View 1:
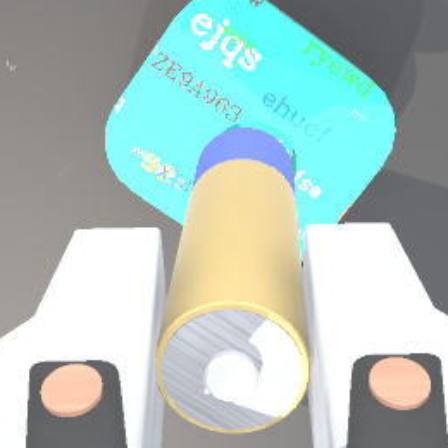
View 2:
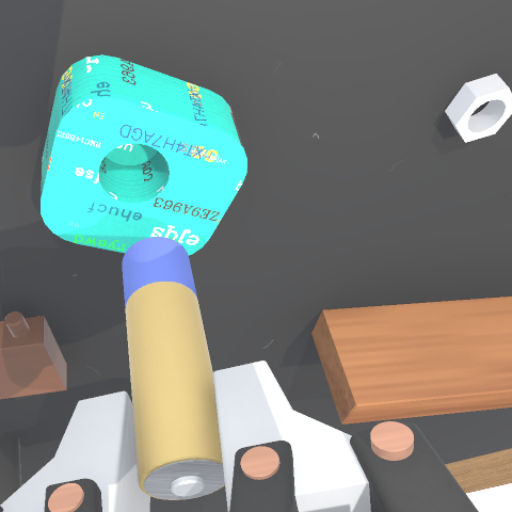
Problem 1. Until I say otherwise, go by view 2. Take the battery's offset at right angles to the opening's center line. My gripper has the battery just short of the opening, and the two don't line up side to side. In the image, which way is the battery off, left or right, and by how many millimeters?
Right, 2.2 mm

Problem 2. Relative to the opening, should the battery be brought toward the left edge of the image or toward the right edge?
It should be brought toward the left edge.

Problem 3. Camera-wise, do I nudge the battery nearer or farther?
nearer

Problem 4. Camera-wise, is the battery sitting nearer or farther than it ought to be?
farther

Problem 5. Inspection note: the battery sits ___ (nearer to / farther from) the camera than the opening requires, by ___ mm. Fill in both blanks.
Farther from, 4.6 mm

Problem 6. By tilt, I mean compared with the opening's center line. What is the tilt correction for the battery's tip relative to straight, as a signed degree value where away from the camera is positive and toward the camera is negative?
-7°

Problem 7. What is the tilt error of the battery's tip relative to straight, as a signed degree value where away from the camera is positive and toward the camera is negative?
+7°

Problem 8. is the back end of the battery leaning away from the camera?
no
